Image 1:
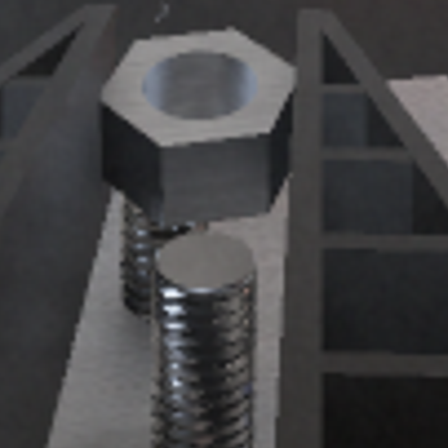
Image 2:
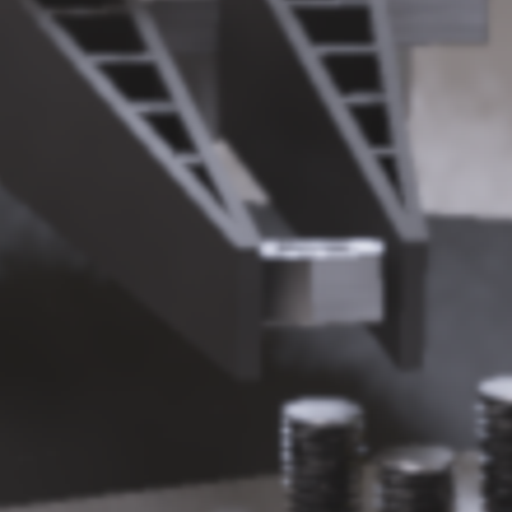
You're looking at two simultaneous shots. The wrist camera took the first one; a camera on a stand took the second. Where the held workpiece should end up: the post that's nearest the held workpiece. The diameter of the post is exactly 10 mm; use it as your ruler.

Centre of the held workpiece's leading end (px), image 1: (201, 165)
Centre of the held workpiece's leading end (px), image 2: (318, 317)
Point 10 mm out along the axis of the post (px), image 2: (322, 330)
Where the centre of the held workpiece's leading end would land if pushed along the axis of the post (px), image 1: (200, 277)
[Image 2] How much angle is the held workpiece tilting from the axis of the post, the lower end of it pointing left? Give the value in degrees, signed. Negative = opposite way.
-1.2
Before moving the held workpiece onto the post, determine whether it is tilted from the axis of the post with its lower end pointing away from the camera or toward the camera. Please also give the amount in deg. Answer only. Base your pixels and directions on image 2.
Toward, 6.5°
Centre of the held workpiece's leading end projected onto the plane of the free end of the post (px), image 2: (320, 405)
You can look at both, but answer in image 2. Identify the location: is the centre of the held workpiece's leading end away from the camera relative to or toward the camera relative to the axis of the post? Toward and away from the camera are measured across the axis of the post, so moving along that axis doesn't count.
Away
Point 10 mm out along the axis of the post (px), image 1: (205, 160)
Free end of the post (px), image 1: (204, 259)
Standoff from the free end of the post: 11.1 mm
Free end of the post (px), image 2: (323, 410)
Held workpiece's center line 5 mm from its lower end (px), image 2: (317, 276)
